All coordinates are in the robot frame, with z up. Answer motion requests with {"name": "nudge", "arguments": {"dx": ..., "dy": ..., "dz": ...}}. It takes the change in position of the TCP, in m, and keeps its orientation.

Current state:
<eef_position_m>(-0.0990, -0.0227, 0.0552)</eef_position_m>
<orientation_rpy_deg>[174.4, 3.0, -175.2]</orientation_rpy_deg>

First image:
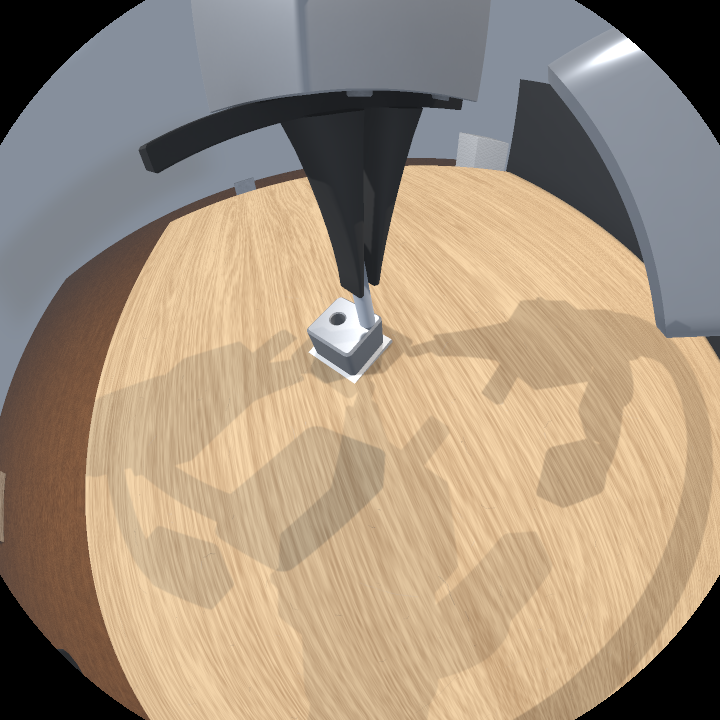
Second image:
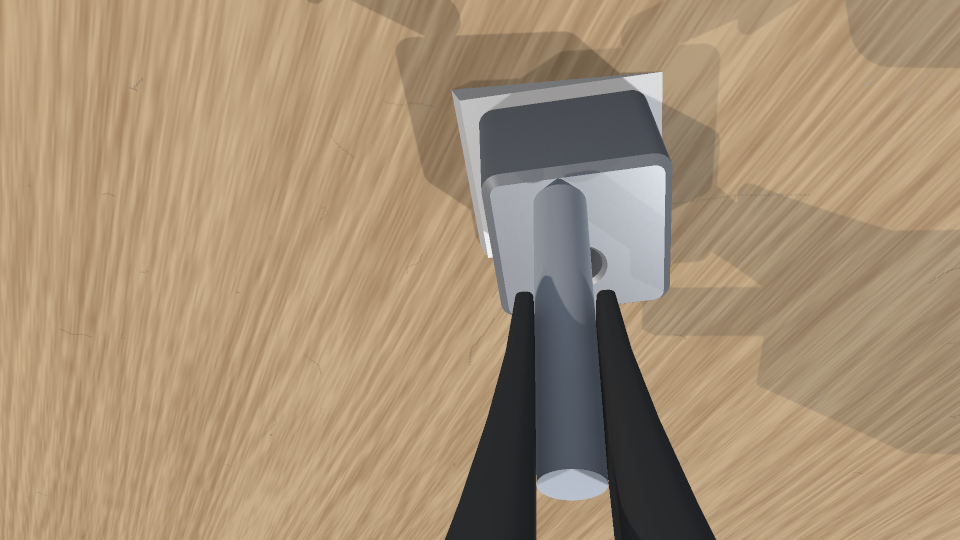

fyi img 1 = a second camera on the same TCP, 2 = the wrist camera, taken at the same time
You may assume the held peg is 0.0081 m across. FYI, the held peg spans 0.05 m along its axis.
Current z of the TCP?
0.0552 m
